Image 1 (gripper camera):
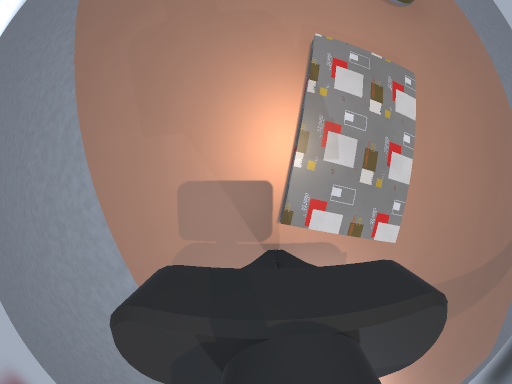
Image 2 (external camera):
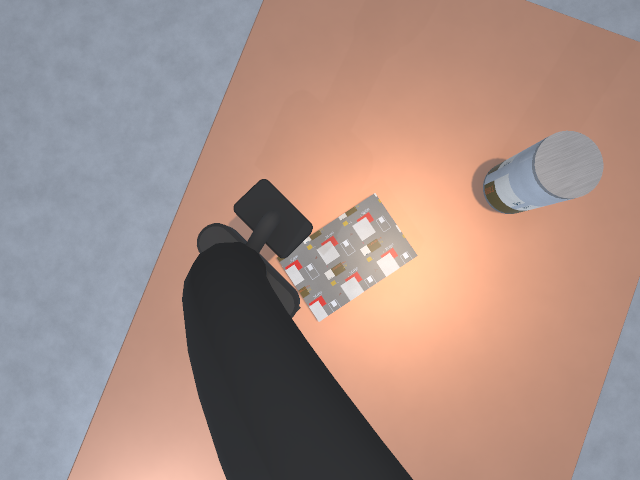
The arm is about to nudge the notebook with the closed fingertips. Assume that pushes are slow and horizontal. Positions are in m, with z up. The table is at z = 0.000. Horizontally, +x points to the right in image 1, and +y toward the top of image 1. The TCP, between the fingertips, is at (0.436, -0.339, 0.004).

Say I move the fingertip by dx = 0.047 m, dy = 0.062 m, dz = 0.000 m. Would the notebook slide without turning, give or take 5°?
Yes.
